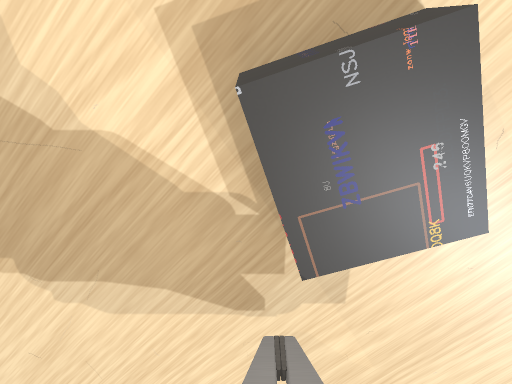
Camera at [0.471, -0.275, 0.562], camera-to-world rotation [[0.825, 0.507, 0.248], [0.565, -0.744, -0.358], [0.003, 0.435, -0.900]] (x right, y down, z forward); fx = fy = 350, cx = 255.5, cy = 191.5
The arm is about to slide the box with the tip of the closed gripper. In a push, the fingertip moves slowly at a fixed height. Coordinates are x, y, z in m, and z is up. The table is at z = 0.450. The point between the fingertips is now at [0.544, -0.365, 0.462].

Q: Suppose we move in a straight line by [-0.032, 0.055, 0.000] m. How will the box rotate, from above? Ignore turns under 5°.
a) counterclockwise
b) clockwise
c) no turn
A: b
